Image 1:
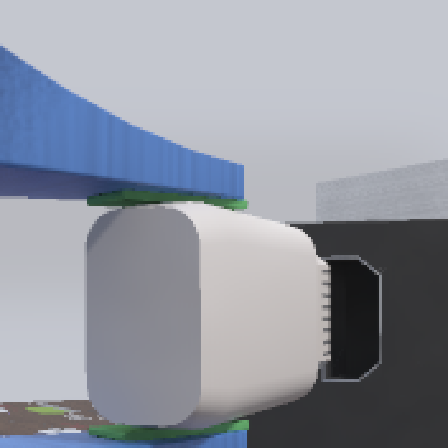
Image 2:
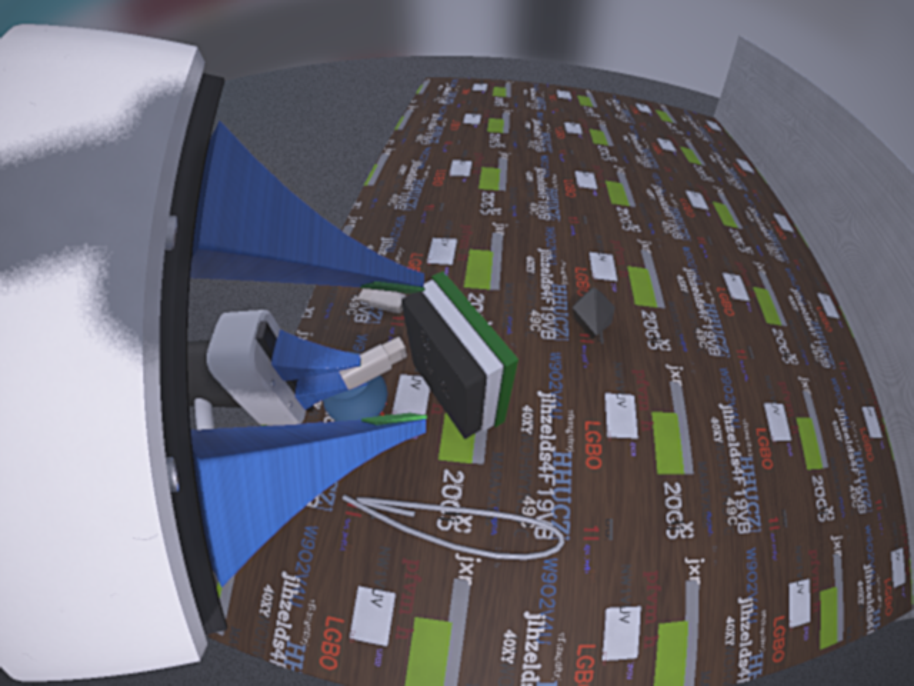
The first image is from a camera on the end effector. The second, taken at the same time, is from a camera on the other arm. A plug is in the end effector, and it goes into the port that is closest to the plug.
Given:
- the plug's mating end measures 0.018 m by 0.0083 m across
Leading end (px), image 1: [300, 313]
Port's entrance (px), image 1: [351, 318]
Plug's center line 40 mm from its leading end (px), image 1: [184, 315]
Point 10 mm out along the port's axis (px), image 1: [335, 319]
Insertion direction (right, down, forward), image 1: [0.26, 0.02, 0.97]
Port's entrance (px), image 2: [425, 341]
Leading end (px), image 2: [403, 347]
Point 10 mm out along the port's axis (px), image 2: [413, 347]
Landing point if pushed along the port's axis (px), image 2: [423, 337]
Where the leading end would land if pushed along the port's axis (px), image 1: [332, 312]
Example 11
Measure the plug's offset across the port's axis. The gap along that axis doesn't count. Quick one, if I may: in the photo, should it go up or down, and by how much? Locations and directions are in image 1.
Down, 1 mm
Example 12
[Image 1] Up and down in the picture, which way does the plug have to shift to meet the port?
Down
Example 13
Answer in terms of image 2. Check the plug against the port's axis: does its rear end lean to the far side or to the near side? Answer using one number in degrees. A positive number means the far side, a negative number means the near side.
0
